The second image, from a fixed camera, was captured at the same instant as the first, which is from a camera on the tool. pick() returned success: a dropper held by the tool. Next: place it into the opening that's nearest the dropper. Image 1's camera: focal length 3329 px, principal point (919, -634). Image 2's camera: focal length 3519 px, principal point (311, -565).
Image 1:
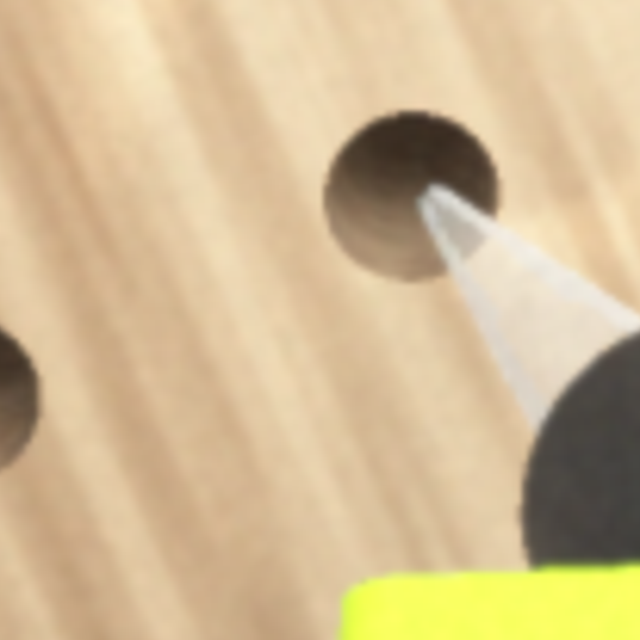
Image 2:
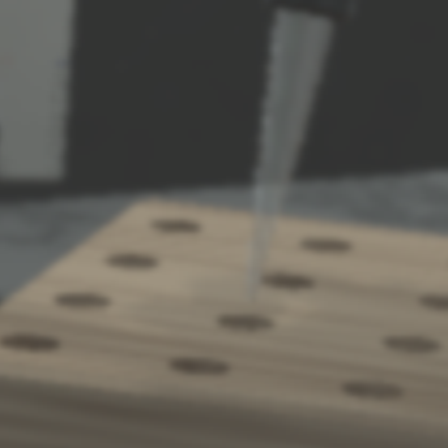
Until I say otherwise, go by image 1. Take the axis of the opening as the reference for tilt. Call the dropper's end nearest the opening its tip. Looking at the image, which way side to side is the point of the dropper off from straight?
Left

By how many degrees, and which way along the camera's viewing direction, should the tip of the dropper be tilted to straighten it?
4° toward the camera

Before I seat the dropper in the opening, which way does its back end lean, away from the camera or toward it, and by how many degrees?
Toward the camera, by 4 degrees.

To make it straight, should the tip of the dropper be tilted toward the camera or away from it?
The tip should be tilted 4° toward the camera.

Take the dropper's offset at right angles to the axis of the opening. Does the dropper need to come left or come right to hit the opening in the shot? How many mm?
Left, 1 mm
